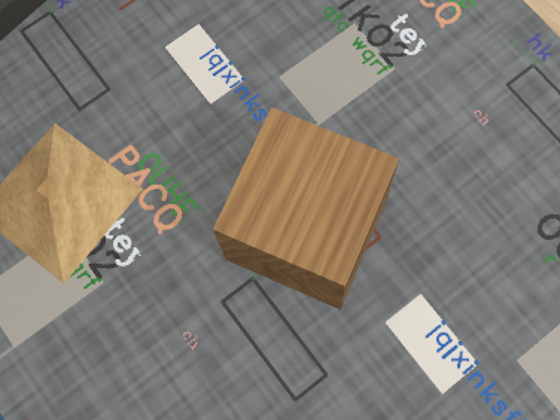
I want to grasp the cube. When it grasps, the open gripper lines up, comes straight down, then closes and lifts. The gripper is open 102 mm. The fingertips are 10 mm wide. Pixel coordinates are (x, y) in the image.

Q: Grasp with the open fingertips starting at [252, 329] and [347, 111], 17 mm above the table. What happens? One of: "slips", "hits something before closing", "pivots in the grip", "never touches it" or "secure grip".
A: secure grip
